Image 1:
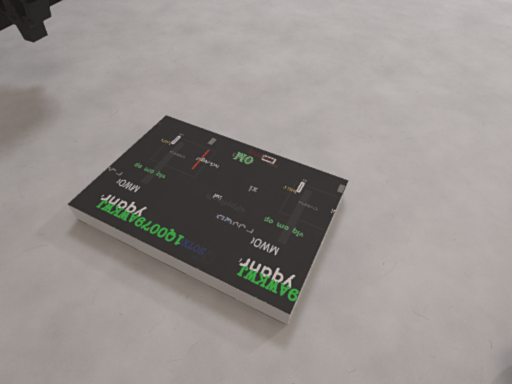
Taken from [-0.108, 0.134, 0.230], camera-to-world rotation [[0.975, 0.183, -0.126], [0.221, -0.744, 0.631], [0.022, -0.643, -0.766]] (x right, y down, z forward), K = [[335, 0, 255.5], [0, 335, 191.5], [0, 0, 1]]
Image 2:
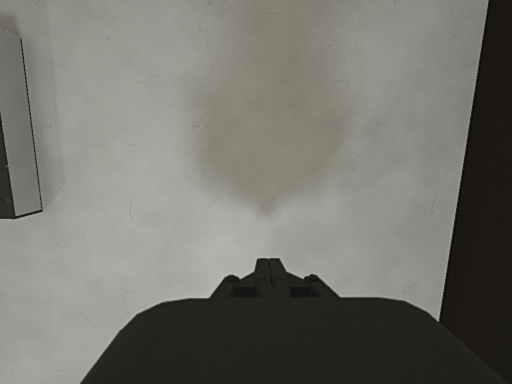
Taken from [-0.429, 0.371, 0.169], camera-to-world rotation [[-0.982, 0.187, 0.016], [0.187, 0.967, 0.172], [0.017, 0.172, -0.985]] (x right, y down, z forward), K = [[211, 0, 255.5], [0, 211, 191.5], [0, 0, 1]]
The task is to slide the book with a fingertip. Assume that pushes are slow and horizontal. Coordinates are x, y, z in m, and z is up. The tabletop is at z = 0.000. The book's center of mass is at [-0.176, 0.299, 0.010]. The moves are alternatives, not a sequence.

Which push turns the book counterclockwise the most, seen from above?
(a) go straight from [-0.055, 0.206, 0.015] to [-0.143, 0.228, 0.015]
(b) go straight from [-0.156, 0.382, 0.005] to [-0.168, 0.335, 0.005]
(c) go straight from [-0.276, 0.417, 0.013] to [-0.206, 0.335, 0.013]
(c)

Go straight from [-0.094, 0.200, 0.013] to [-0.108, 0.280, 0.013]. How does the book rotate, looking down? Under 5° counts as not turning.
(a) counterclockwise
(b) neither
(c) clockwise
a

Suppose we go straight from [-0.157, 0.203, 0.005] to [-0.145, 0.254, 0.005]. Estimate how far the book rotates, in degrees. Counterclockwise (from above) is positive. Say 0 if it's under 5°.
12
